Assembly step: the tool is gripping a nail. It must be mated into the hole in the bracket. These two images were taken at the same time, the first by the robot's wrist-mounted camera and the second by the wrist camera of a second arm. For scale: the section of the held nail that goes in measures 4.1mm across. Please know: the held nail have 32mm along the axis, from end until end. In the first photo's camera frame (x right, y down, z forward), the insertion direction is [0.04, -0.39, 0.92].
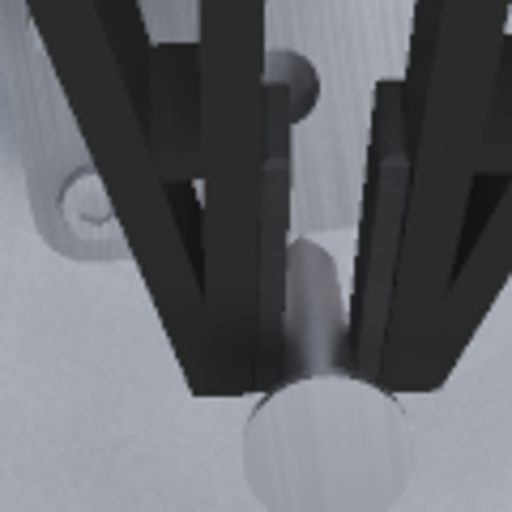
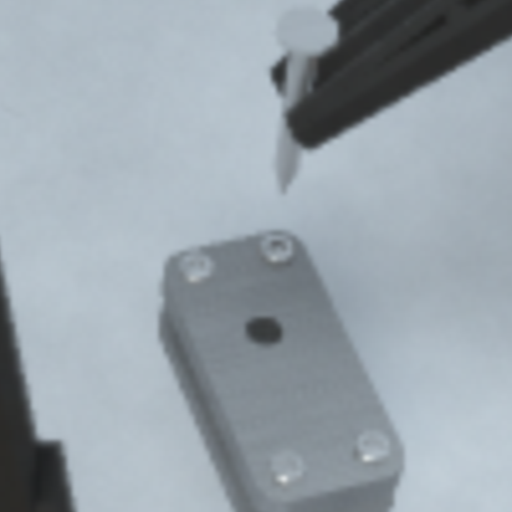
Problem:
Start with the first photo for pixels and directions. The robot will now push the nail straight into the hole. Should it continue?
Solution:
Yes. It's lined up and straight, so push it straight in.
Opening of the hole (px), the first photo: [278, 88]
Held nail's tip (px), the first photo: [301, 239]
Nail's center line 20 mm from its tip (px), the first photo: [316, 360]
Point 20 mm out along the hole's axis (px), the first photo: [288, 169]
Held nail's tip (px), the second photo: [282, 193]
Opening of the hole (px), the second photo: [264, 330]
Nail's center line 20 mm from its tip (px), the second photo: [297, 96]
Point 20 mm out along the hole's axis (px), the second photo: [276, 249]
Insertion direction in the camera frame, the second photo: [-0.05, 0.51, 0.86]
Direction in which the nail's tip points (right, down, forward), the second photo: [-0.05, 0.51, 0.86]
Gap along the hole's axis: 33.0 mm
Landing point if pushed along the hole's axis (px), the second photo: [261, 332]
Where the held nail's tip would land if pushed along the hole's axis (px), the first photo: [282, 94]
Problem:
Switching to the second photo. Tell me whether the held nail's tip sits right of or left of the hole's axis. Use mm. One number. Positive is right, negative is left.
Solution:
-0.4
